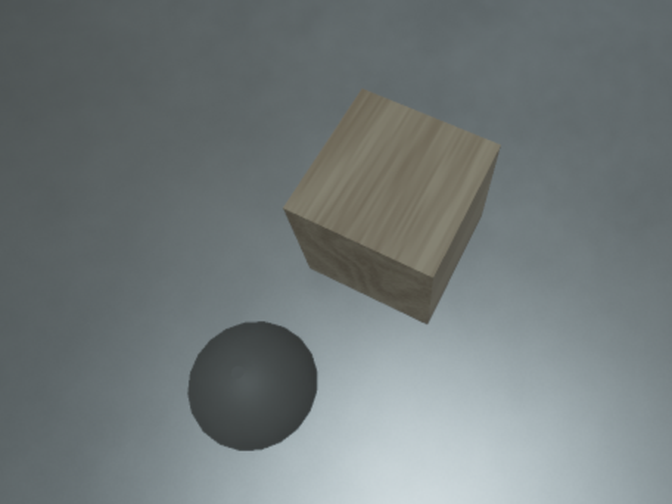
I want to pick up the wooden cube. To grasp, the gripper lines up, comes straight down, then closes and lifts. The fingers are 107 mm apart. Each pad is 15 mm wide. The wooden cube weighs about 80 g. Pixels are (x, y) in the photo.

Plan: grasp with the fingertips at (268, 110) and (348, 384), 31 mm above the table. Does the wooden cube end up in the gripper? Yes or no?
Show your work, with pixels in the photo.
Way in: clear.
The fingers overlap it by 20 mm from their tips.
They meet a corner or a slope.
That's too steep for friction to hold.
Answer: No
